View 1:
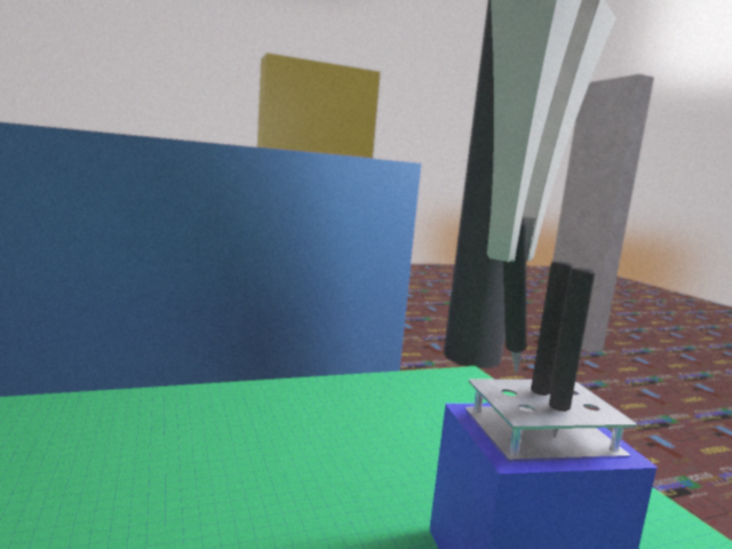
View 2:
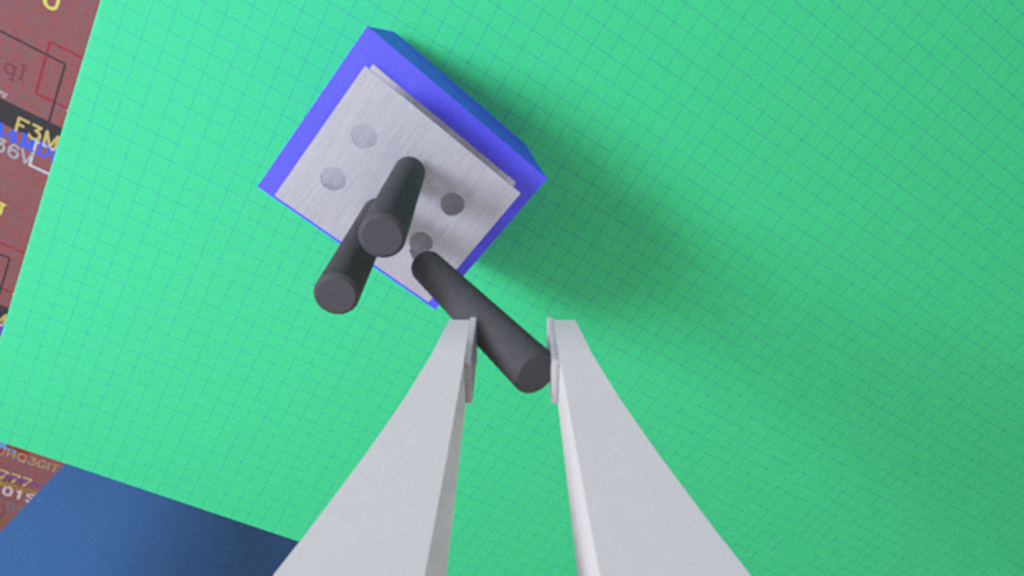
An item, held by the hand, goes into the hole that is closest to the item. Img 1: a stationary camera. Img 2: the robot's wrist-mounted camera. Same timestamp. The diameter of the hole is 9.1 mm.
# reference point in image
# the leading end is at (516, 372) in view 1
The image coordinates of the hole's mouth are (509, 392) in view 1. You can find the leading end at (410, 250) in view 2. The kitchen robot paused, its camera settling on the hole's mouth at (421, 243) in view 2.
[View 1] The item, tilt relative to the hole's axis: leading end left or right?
right
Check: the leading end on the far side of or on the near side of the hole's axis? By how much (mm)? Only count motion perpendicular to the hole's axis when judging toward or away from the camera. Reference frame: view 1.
far side, 2.3 mm
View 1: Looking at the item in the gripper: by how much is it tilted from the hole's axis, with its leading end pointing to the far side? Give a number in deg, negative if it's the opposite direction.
21
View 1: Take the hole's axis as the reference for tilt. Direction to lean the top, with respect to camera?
Away from the camera.
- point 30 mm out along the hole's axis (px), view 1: (516, 341)
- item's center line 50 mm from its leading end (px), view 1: (515, 297)
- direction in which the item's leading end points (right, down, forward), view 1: [0.15, 0.86, 0.49]
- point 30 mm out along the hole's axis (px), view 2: (414, 272)
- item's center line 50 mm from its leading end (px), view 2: (463, 301)
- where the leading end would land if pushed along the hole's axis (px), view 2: (413, 240)
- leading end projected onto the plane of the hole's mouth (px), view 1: (513, 391)
